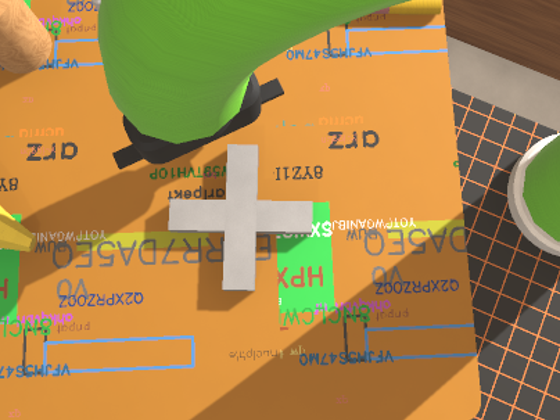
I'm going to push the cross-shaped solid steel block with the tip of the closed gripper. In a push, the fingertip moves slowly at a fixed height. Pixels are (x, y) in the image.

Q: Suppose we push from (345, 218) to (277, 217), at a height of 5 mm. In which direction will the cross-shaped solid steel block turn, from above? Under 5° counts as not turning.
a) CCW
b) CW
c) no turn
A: c
